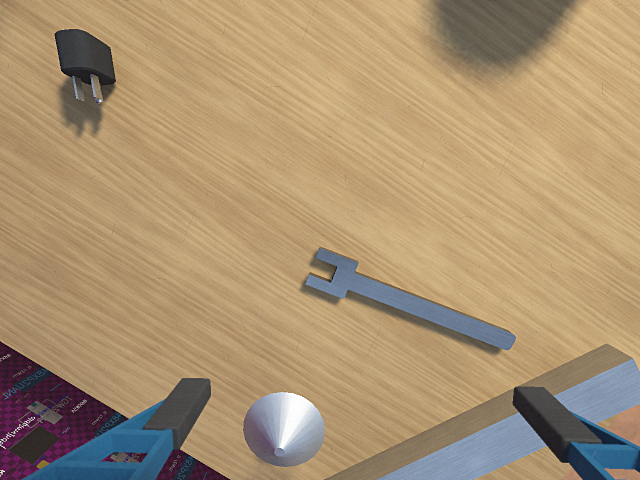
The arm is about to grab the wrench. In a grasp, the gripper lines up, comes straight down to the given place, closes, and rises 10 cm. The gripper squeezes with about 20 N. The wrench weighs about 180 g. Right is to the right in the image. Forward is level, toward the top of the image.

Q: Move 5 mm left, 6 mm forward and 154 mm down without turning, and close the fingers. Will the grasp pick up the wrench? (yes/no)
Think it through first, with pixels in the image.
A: Open fingertips: (272, 269) and (403, 270)
Their height above the table: 5 mm
Way in: clear.
The fingers overlap it by 3 mm from their tips.
Width at the pads: 19 mm
Once gripped, the pads press on it about 20° from head-on.
Weight: about 180 g
Center of mass: (403, 299), 51 mm horizontally from the middle of where it's gripped
The pads can hold that.
Answer: yes

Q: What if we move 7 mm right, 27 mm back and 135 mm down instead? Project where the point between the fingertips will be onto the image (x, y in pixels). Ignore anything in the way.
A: (353, 318)

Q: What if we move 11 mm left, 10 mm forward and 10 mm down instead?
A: (328, 349)

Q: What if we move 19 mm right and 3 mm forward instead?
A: (416, 383)
